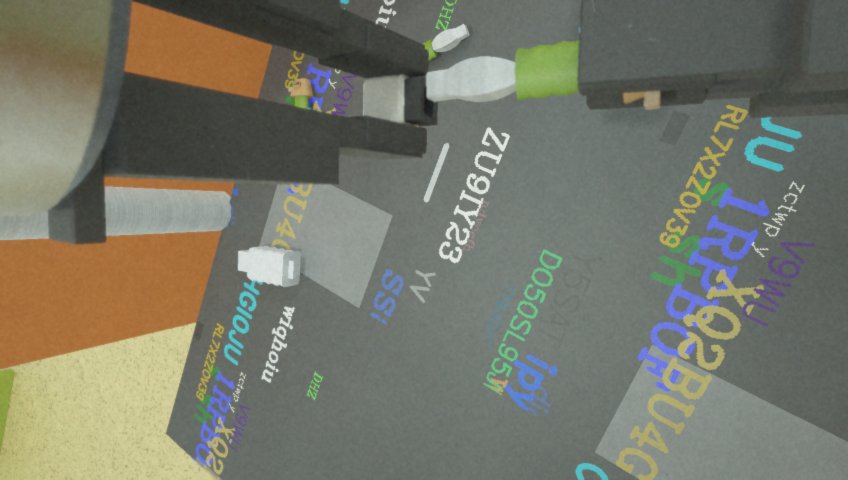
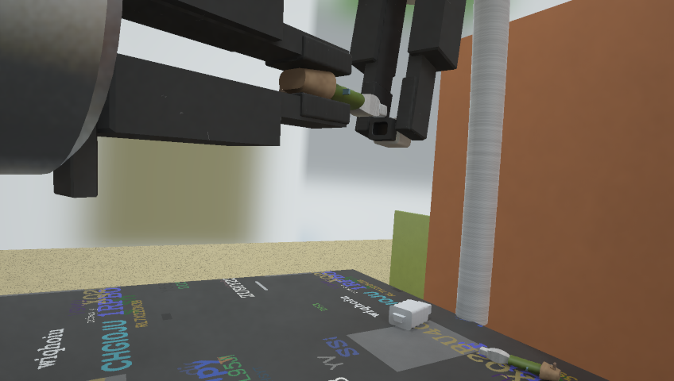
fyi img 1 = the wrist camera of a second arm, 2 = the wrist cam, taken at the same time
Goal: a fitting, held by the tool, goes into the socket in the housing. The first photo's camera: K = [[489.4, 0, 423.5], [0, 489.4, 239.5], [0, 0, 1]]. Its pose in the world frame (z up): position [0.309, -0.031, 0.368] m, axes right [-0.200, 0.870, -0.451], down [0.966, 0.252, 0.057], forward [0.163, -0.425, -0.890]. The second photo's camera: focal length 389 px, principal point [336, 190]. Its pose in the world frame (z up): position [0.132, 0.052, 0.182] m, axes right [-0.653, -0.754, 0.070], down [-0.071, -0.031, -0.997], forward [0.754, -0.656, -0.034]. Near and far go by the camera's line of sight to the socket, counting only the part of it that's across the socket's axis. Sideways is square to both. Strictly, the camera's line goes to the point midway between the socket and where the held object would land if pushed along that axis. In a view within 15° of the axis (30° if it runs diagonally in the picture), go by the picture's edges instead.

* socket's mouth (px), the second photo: [379, 128]
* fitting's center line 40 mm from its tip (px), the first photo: [553, 70]
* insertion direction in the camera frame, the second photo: [0.61, 0.06, 0.79]
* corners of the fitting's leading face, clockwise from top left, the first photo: [426, 72], [434, 76], [434, 101], [426, 98]
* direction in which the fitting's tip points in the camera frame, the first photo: [-0.89, -0.02, 0.45]
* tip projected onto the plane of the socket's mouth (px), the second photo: [385, 113]
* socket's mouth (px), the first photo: [429, 101]
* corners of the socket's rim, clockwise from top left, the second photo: [373, 122], [387, 121], [386, 134], [372, 135]
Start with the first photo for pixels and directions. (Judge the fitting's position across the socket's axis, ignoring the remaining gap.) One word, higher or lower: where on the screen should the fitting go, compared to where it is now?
lower
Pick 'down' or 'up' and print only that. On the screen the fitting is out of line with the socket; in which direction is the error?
up
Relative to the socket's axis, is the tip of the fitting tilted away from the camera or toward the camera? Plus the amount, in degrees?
toward, 3°
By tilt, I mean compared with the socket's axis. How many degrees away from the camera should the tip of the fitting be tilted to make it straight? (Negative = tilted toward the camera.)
3°
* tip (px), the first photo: [430, 87]
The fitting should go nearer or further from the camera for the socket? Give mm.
Further, 7.7 mm.
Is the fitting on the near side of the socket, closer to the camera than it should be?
Yes
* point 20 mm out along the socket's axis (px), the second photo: [360, 121]
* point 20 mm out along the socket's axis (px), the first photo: [482, 96]
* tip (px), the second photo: [380, 111]
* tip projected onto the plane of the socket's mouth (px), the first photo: [417, 88]
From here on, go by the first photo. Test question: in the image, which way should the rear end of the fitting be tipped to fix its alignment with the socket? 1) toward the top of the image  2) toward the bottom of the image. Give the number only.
2
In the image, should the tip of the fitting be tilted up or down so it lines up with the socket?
up
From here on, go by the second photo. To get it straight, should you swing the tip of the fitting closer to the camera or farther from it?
closer
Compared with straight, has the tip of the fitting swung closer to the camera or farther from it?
farther
